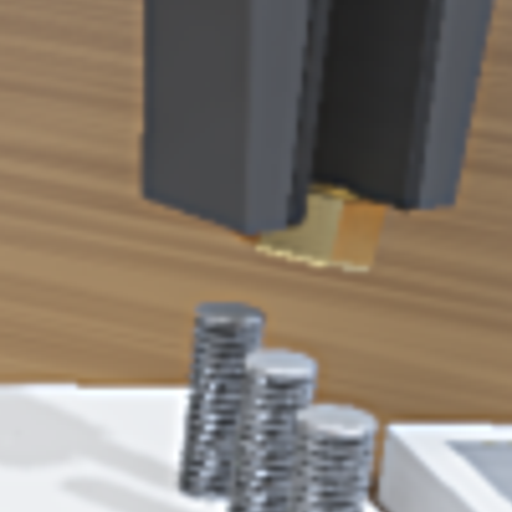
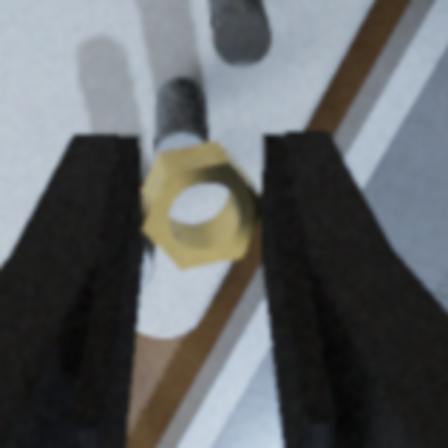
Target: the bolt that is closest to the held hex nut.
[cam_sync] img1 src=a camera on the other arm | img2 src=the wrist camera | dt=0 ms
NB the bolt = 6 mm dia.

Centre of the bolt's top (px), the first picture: [281, 360]
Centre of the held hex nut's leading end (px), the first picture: [301, 253]
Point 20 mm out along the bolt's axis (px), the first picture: [313, 106]
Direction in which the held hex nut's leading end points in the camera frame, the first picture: [-0.21, 0.95, 0.25]
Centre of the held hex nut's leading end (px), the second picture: [194, 192]
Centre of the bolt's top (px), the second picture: [182, 158]
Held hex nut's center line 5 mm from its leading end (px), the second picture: [204, 216]
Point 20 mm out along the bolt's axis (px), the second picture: [183, 260]
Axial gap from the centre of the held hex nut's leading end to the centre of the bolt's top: 8.4 mm
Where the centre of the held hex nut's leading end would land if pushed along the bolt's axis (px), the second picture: [193, 154]
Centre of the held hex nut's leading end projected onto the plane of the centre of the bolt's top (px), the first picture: [287, 357]

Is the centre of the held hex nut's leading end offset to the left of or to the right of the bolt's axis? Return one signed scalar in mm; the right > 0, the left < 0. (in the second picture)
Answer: 1.1

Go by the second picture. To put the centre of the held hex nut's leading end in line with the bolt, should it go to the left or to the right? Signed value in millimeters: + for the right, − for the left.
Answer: -1.1

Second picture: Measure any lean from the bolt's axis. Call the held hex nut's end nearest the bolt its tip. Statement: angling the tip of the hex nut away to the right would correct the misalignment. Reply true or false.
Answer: true

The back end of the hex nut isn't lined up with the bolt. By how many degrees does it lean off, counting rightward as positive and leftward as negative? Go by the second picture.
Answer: +9°

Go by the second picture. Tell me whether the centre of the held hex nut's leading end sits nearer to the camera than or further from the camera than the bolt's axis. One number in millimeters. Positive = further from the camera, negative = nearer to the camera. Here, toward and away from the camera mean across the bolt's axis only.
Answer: -0.4

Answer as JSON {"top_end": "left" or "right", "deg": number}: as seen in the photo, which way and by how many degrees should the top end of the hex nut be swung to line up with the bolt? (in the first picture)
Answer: {"top_end": "left", "deg": 6}
